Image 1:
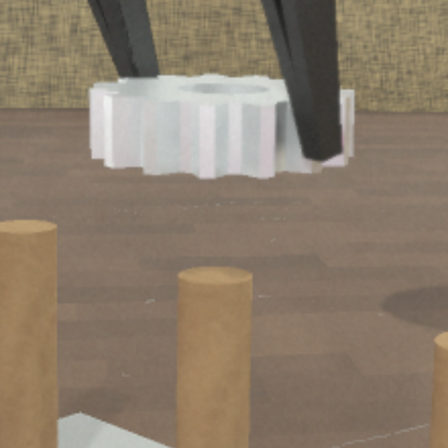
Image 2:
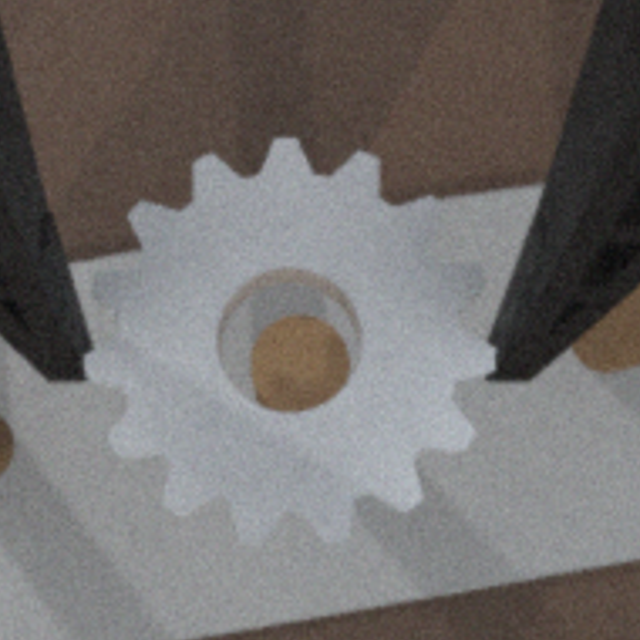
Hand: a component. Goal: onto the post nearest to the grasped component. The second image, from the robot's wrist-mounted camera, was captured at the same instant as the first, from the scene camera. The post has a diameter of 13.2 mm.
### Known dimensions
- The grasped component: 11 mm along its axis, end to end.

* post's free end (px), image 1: x=215, y=275
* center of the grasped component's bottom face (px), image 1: x=222, y=154
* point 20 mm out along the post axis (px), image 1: x=217, y=164
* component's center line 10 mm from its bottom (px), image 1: x=223, y=96
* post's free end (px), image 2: x=300, y=364
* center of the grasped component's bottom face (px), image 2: x=289, y=350
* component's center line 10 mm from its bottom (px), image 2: x=289, y=341
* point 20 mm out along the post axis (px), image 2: x=303, y=352
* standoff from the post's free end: 22.0 mm
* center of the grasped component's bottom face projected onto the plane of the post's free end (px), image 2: x=287, y=363
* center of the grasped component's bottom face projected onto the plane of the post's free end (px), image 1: x=220, y=277
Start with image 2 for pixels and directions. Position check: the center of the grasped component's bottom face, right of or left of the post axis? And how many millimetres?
left, 1.7 mm
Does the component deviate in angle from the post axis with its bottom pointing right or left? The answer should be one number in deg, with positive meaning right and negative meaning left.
1
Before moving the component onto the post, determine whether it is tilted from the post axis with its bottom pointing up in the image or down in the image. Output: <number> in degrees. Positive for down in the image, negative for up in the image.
1
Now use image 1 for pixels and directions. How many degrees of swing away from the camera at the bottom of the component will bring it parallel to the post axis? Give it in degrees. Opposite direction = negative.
-1
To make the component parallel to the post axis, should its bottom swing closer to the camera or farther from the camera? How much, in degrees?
closer, 1°
